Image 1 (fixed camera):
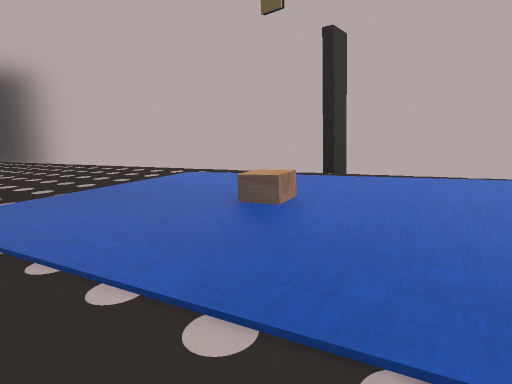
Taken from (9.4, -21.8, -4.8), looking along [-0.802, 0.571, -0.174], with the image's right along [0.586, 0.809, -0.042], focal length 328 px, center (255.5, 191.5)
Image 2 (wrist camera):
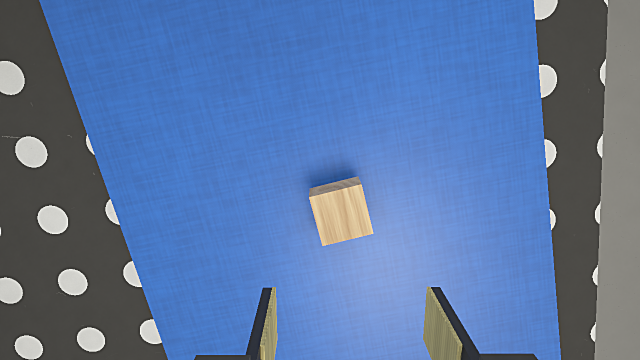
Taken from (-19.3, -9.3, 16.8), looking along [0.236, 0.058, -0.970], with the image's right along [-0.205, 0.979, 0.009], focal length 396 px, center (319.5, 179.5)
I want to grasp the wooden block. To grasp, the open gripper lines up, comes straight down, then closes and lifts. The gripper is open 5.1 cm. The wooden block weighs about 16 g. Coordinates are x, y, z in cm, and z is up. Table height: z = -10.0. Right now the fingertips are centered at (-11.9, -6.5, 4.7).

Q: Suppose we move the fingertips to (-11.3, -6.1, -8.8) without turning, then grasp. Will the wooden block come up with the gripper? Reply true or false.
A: true
